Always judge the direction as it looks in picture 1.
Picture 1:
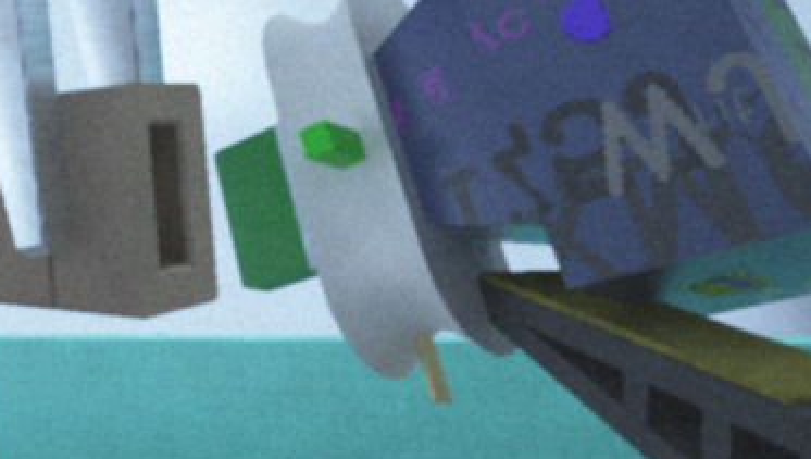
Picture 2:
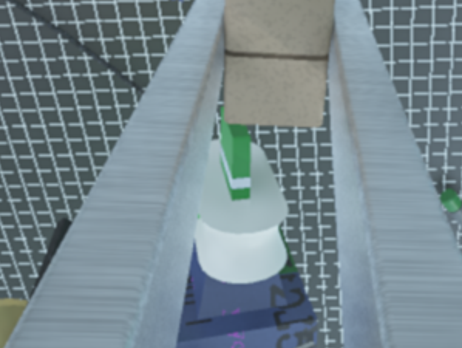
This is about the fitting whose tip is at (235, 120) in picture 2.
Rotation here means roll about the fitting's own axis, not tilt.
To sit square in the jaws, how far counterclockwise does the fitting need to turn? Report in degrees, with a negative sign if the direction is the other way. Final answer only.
16
